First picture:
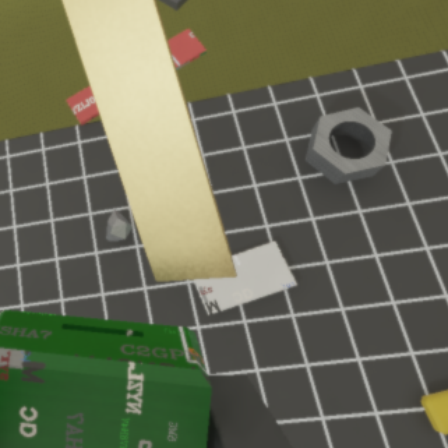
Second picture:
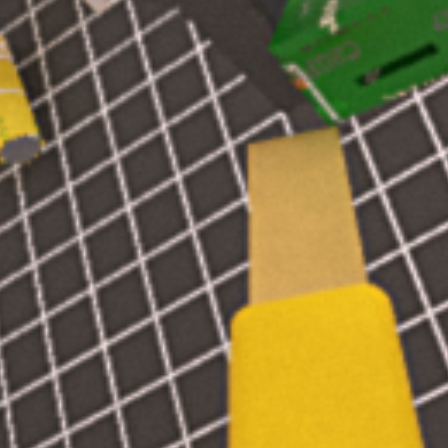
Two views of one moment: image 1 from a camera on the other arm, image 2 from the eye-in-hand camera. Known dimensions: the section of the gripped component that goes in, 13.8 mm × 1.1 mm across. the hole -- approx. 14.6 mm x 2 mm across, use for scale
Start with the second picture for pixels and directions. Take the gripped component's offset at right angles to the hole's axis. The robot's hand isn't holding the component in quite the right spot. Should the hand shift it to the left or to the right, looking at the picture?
It should shift it to the right.
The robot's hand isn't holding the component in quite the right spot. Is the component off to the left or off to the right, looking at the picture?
It's off to the left.
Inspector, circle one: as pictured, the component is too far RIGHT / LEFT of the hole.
Left
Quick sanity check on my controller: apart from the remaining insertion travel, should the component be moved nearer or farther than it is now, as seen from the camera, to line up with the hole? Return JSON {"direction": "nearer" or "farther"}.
{"direction": "nearer"}
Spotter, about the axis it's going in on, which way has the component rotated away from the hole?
Clockwise
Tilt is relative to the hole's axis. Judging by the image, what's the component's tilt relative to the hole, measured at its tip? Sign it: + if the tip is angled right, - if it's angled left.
-10°
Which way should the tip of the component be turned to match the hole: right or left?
Right
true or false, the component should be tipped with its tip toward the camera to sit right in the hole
true
